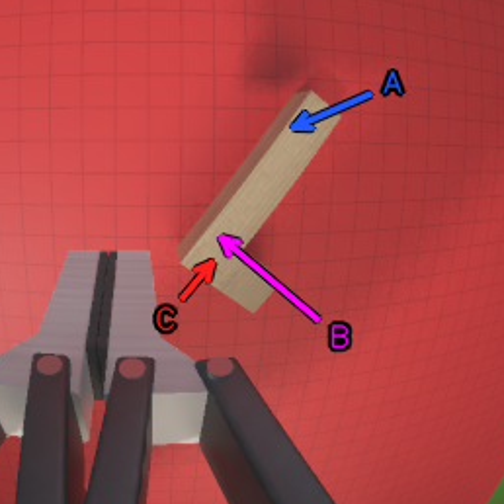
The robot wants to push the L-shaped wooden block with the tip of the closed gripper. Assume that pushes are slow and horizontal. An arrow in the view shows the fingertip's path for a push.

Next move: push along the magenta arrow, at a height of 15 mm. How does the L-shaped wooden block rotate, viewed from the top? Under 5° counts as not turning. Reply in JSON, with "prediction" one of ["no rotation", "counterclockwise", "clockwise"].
{"prediction": "clockwise"}
